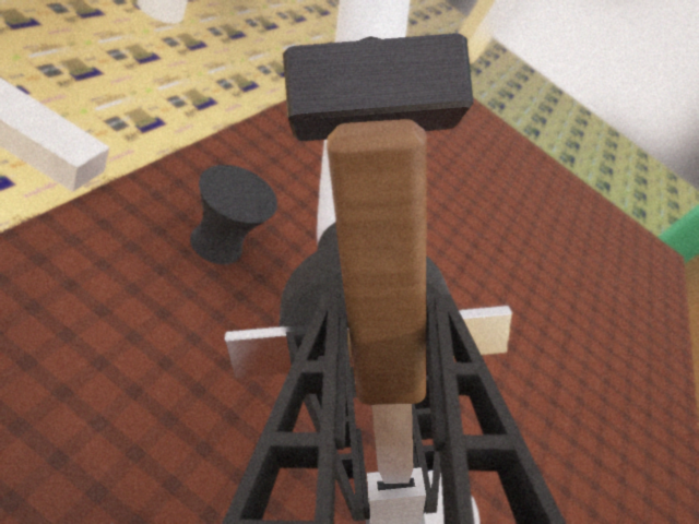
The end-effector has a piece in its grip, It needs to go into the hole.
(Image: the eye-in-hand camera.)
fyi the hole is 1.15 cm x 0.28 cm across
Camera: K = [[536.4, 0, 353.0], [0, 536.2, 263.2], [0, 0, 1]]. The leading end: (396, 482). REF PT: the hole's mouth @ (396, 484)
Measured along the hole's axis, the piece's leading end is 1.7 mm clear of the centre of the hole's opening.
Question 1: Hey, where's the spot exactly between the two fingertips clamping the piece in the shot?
(386, 301)
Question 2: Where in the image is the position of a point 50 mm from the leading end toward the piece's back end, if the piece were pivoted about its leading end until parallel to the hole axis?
(400, 401)
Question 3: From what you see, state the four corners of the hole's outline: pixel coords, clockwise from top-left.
(376, 481), (413, 477), (415, 486), (377, 490)
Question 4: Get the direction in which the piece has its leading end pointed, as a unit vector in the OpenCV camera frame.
[0.08, 0.79, 0.61]
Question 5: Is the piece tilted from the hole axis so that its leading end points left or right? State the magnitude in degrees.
right, 3°
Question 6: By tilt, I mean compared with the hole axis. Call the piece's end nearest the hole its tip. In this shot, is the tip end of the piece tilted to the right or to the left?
It's tilted to the right.
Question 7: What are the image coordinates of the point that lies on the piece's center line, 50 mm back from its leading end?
(389, 372)
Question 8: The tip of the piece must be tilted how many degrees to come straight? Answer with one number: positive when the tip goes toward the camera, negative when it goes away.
-9°
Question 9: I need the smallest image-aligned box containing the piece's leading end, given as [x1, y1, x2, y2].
[384, 480, 408, 483]
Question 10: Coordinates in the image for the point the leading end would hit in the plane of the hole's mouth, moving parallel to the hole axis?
(396, 484)
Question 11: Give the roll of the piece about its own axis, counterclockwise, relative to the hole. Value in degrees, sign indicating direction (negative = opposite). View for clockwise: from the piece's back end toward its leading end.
-6
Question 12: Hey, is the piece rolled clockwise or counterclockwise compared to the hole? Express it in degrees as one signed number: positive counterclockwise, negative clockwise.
-6
